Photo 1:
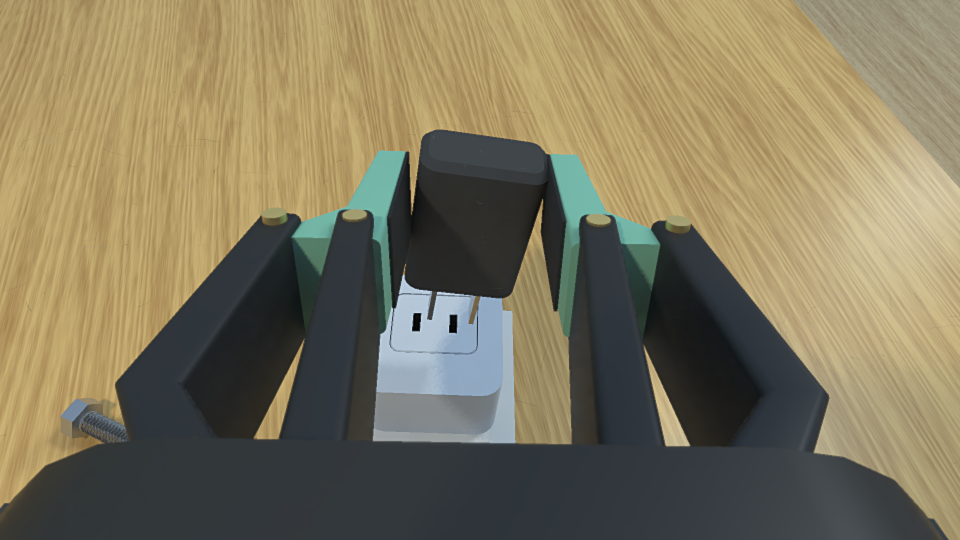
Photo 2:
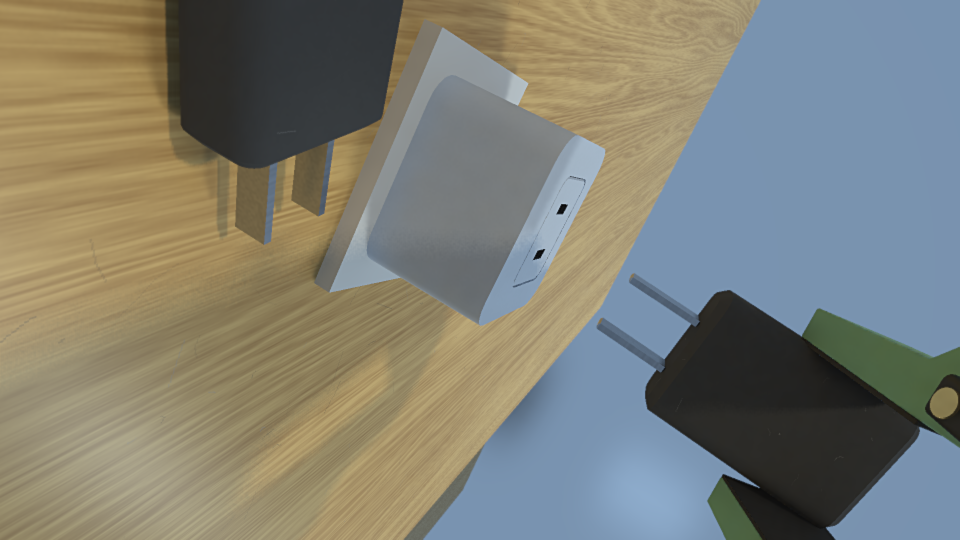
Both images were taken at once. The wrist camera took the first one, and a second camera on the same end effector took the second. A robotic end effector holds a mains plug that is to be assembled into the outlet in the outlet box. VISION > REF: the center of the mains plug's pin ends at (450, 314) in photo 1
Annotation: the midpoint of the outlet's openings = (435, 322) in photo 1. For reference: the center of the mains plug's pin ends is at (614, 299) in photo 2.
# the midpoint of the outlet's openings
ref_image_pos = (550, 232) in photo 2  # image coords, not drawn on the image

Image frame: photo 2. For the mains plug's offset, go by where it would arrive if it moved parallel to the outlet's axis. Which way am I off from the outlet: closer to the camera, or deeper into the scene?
Closer to the camera.
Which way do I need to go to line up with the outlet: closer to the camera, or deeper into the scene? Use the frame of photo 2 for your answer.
Deeper into the scene.
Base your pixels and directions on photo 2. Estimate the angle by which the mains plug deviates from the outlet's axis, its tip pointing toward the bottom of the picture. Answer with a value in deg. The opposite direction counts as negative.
-5
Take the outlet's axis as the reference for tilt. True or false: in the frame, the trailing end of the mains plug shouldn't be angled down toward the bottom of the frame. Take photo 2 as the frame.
True
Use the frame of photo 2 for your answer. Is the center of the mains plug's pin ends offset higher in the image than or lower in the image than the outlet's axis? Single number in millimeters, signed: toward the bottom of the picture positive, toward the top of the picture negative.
6.8
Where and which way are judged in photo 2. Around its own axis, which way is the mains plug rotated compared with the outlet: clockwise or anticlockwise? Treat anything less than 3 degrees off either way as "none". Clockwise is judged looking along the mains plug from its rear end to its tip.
none
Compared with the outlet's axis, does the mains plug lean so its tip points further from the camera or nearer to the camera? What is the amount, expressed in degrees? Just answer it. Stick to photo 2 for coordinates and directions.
nearer, 7 degrees
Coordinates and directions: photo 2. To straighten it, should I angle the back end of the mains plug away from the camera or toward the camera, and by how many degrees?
Toward the camera, 7 degrees
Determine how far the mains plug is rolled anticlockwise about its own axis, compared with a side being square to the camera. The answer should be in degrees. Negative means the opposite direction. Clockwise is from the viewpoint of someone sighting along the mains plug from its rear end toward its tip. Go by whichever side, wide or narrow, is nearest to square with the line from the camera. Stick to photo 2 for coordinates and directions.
11
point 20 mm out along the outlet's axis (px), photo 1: (435, 289)
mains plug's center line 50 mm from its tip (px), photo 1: (477, 193)
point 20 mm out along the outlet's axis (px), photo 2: (622, 270)
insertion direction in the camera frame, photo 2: [-0.83, -0.48, 0.27]
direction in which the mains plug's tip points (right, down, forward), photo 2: [-0.81, -0.56, 0.15]
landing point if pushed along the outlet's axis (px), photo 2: (529, 252)
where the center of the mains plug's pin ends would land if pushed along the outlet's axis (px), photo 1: (448, 350)
